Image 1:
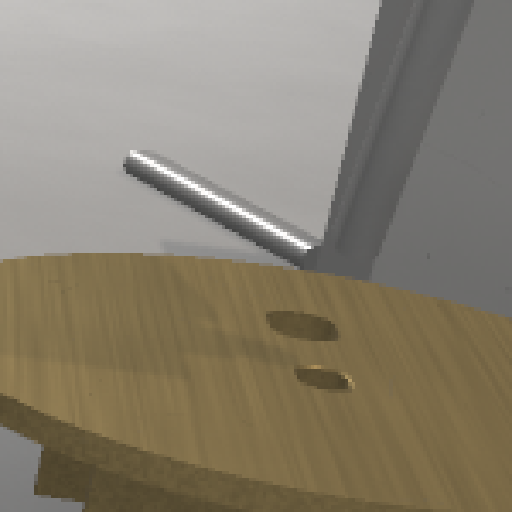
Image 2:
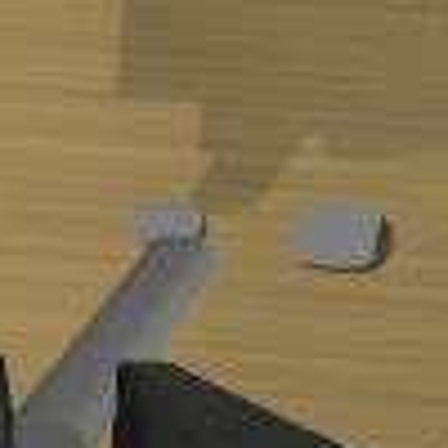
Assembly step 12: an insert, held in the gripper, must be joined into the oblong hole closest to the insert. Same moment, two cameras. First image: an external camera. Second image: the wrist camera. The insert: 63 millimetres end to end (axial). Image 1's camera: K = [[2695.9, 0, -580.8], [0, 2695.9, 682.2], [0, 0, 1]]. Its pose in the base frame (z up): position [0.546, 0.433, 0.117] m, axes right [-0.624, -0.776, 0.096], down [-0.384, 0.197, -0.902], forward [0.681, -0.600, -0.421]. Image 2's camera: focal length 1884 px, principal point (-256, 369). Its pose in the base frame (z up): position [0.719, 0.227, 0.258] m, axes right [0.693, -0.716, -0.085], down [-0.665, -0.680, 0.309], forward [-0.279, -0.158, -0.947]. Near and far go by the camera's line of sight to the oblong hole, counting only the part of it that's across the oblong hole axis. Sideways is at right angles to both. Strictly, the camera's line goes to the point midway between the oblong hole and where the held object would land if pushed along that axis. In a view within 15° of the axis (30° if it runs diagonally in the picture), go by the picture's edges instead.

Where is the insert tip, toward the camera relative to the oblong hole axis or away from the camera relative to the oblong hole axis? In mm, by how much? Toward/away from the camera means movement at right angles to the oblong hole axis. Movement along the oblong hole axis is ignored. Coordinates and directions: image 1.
0.7 mm toward
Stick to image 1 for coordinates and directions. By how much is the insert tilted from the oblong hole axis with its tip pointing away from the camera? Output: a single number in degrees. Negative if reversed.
17.3
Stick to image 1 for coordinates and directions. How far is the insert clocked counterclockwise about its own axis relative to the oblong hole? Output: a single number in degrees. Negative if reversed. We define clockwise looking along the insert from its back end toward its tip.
2.6
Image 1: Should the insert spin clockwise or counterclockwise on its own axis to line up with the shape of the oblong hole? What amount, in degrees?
2.6° clockwise
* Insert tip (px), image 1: (355, 241)
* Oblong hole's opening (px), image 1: (323, 378)
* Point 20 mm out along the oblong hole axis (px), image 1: (366, 204)
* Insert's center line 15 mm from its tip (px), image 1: (399, 123)
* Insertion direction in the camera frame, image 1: [-0.10, 0.90, 0.42]
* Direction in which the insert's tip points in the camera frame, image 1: [-0.07, 0.73, 0.68]
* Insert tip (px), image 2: (182, 256)
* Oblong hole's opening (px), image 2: (169, 226)
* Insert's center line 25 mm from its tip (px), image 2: (136, 318)
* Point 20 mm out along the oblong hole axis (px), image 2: (192, 269)
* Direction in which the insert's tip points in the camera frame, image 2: [0.39, -0.31, 0.87]
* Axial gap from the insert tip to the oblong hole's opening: 15.9 mm
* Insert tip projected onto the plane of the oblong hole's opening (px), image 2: (164, 224)
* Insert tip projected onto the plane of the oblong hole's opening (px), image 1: (321, 379)
